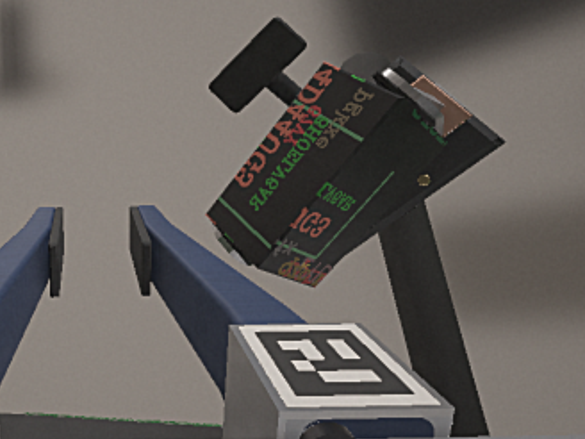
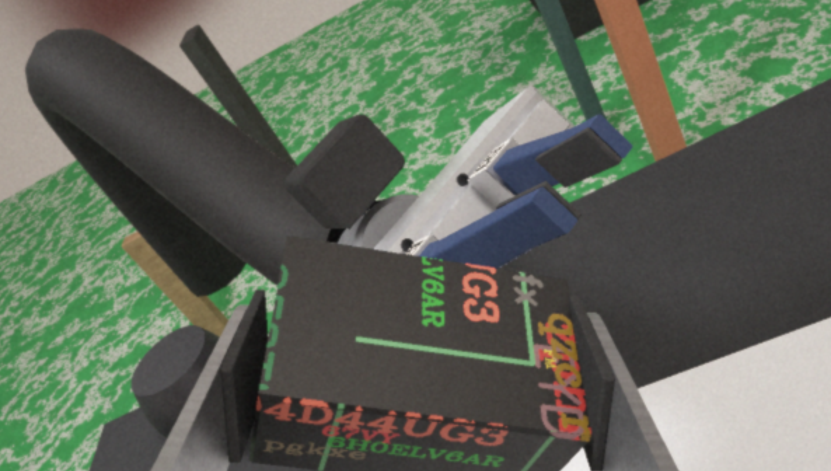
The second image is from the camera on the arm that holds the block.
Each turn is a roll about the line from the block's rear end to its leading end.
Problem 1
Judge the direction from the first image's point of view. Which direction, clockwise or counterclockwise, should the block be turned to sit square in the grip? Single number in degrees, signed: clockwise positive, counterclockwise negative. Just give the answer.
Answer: 12
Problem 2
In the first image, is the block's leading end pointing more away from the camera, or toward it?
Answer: Toward
